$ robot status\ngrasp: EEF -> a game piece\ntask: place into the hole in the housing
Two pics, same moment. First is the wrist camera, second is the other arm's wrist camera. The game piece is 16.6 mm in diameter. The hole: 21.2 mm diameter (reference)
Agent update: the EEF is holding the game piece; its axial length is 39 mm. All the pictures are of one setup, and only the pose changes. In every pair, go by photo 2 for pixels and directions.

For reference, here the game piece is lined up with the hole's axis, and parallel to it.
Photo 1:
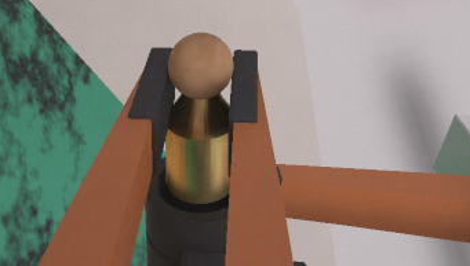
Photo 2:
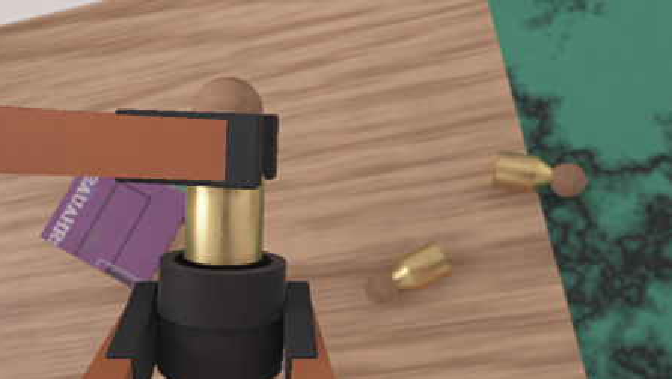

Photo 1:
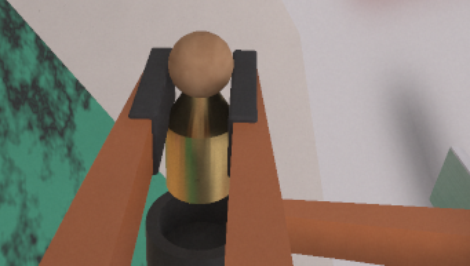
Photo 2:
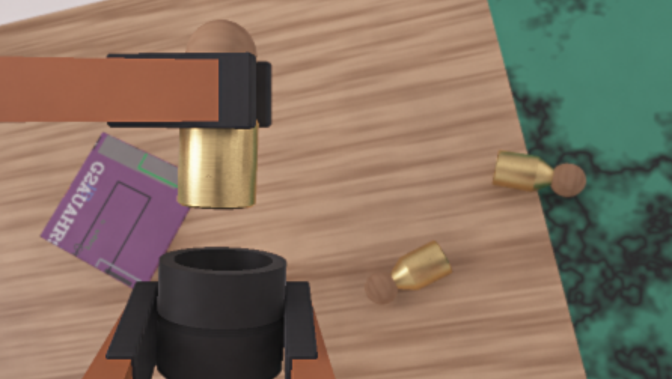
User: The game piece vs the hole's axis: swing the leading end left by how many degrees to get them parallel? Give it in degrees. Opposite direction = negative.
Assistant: 0

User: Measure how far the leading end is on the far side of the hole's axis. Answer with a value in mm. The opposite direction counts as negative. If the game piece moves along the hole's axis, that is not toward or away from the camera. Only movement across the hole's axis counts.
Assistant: 0.2

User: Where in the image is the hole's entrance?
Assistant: (223, 259)
